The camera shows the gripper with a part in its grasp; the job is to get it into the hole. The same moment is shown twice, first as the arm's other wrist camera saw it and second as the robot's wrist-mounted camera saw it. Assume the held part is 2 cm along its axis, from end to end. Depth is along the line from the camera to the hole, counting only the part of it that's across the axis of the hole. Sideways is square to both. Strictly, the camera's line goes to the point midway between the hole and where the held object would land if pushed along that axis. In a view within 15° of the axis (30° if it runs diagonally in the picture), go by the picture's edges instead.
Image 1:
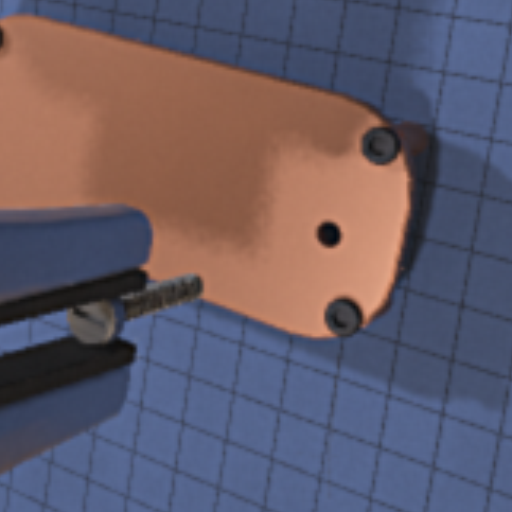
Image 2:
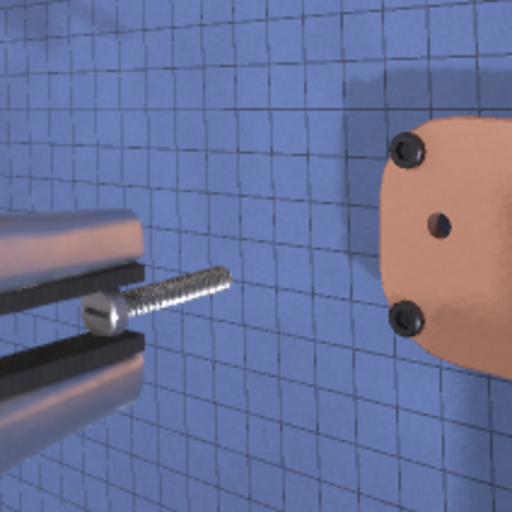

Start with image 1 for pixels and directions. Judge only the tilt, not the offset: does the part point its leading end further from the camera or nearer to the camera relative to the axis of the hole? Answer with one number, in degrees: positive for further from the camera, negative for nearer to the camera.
0
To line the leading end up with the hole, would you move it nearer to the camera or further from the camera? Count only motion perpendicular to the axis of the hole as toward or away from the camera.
further
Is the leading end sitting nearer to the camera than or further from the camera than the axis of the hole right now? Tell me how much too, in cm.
nearer, 0.20 cm
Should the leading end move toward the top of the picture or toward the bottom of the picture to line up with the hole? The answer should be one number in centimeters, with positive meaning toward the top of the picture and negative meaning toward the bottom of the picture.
0.00
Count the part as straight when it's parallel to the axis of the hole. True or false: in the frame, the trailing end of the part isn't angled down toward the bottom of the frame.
True
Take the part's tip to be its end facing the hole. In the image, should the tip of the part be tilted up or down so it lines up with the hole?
up
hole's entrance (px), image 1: (328, 234)
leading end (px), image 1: (193, 286)
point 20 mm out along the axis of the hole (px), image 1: (270, 256)
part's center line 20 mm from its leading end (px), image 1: (90, 316)
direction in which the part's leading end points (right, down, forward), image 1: [0.57, 0.03, 0.82]
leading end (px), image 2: (223, 277)
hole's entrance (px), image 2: (438, 225)
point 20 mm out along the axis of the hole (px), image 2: (356, 243)
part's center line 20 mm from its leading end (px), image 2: (98, 312)
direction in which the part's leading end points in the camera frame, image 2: [0.75, -0.05, 0.66]
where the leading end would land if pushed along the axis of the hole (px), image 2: (429, 232)
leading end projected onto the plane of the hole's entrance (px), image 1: (340, 229)
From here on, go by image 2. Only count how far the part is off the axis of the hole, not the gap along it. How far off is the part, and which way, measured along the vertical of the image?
0.7 mm toward the bottom
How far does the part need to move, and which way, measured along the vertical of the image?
0.7 mm toward the top
